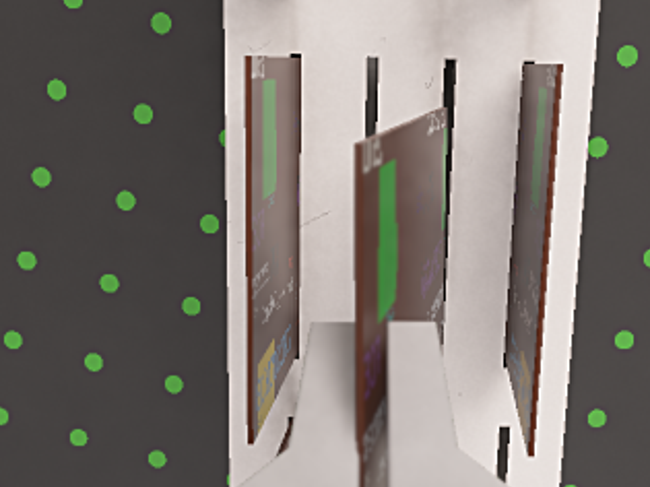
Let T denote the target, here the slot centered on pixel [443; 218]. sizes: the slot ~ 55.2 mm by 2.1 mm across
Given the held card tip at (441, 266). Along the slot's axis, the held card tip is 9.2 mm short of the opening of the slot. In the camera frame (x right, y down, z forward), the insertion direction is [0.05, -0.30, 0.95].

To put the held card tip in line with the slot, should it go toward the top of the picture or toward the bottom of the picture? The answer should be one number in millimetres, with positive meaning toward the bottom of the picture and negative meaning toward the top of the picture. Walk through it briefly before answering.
Tip at (441, 266), slot at (443, 218)
Gap along the axis ≈ 9.2 mm
Pushed straight in, it lands at (441, 257)
Its miss has a component of 39.9 px toward the bottom of the picture
Scale that way ≈ 5.49 px/mm
Offset = 39.9 / 5.49 = 7.3 mm
So: -7.3

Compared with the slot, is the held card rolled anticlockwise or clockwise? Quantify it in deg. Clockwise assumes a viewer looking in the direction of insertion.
Anticlockwise, 2°

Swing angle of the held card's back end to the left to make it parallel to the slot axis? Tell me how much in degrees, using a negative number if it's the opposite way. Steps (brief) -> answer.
Tip at (441, 266)
50 mm back along its center line: (404, 332)
If it were straight, that would be at (443, 332)
The difference has a component of 38.5 px to the left
At about 7.53 px/mm, that's 38.5 / 7.53 = 5.1 mm
Its back end leans asin(5.1 / 50) = 6° that way, so its tip points to the right
So: -6

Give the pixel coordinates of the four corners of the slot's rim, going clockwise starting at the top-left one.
(444, 59), (456, 60), (442, 364), (431, 363)

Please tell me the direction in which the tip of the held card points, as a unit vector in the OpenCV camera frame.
[0.16, -0.30, 0.94]

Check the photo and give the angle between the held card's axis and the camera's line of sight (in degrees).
11°
